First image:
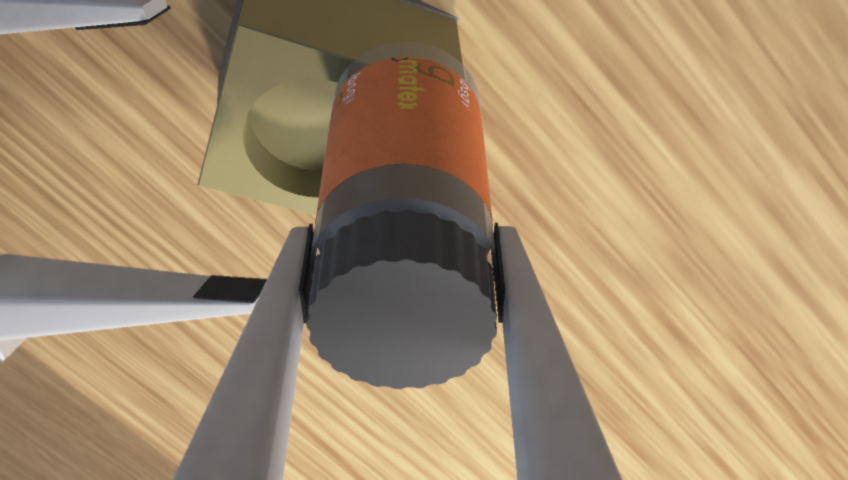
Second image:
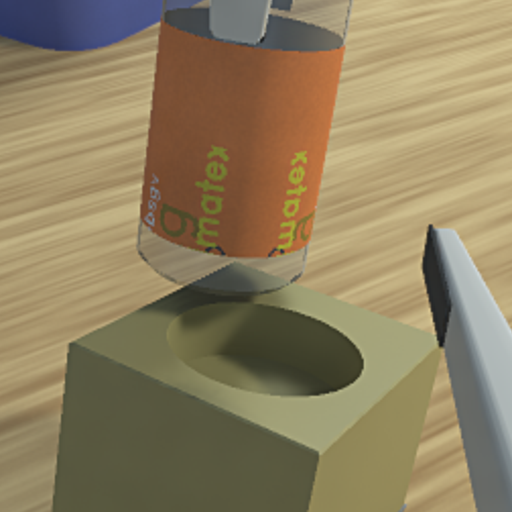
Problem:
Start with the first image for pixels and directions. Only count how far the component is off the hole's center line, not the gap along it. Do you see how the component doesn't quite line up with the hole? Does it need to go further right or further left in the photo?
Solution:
It needs to go further left.
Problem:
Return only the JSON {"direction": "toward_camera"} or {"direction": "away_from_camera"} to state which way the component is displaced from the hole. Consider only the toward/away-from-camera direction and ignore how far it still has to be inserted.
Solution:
{"direction": "toward_camera"}
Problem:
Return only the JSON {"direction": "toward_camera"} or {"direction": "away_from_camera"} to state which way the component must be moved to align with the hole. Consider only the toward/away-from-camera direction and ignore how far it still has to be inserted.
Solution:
{"direction": "away_from_camera"}
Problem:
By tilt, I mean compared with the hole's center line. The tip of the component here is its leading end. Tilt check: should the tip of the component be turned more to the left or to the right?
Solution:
left
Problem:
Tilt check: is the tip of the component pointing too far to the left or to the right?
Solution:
right
